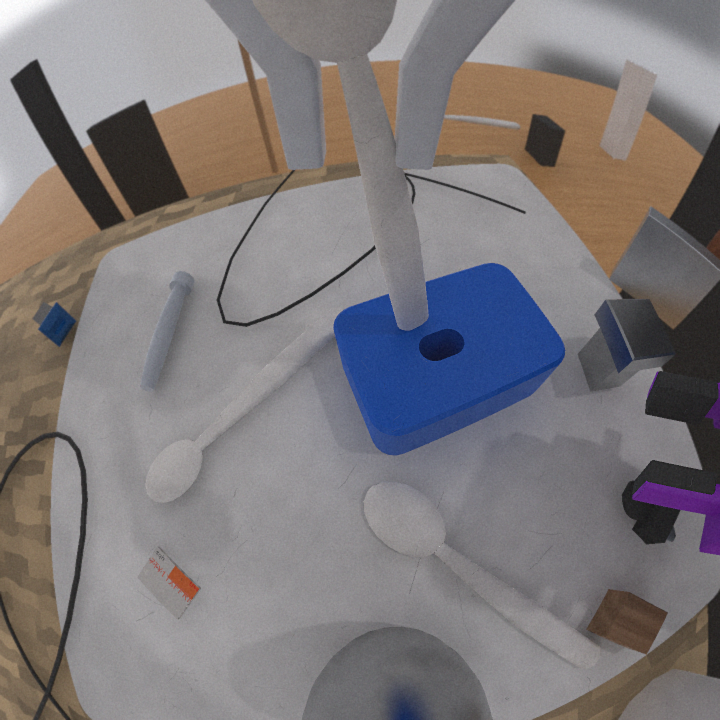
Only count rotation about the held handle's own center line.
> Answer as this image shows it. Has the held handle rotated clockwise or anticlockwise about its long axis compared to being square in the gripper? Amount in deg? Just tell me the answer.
anticlockwise, 22°
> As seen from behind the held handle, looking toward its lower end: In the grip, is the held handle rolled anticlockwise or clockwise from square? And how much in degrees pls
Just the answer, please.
anticlockwise, 22°
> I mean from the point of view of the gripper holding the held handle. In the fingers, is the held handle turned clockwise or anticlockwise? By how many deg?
anticlockwise, 22°
